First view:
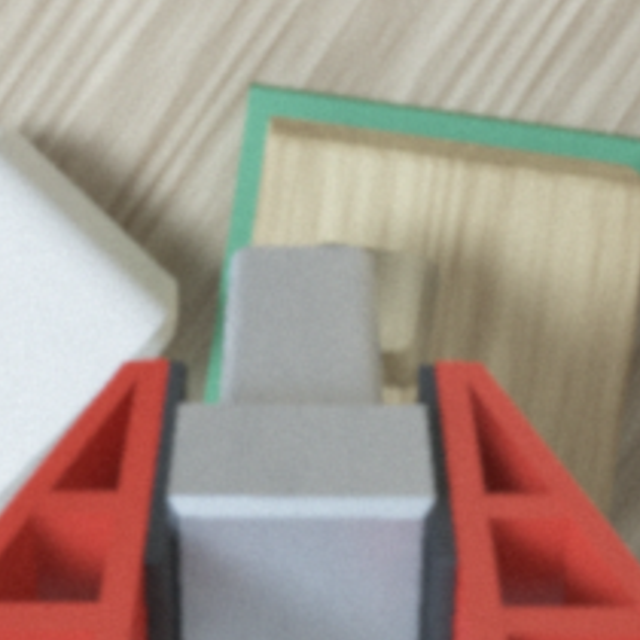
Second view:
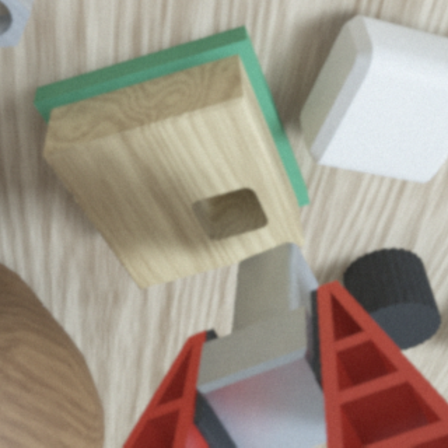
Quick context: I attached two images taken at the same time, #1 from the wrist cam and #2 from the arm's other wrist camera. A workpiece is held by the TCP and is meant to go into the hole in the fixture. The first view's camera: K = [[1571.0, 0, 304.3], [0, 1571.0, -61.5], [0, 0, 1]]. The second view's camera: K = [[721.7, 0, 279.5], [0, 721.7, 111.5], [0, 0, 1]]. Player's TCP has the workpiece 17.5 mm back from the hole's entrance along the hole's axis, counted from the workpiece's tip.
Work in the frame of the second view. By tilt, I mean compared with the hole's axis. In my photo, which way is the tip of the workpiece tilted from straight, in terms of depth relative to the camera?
Away from the camera

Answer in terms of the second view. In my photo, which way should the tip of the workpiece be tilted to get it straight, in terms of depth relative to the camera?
Toward the camera

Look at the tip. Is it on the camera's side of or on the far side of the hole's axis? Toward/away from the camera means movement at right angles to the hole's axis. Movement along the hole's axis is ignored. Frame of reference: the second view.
Far side

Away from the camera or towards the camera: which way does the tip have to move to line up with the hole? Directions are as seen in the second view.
Towards

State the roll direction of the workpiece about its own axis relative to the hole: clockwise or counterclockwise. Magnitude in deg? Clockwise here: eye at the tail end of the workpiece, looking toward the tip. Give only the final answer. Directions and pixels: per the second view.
Counterclockwise, 8°

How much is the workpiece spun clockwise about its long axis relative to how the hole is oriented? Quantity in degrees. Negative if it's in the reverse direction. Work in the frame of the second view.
-8

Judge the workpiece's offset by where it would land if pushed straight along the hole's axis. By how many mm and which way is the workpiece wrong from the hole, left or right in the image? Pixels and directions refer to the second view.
9.7 mm right

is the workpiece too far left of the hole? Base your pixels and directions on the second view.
no

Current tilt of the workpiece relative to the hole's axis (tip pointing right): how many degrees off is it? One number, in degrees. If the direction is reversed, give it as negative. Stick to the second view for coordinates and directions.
6
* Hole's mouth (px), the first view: (366, 316)
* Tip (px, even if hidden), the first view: (302, 303)
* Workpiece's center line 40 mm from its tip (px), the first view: (300, 583)
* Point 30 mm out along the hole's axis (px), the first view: (385, 398)
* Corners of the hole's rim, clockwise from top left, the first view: (307, 238), (444, 257), (424, 392), (288, 374)
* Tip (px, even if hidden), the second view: (277, 274)
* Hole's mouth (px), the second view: (230, 214)
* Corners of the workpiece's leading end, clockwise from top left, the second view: (237, 262), (293, 240), (317, 287), (263, 307)
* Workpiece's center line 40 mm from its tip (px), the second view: (276, 402)
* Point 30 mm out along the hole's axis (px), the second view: (239, 319)
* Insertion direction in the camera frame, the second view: [-0.12, -0.65, 0.75]
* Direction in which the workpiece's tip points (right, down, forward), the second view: [0.00, -0.37, 0.93]
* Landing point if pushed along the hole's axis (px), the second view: (270, 218)
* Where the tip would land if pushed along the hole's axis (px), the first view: (299, 264)

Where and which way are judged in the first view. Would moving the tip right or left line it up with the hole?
Right

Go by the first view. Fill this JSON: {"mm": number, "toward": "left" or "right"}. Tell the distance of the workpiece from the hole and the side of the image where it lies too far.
{"mm": 8.0, "toward": "left"}
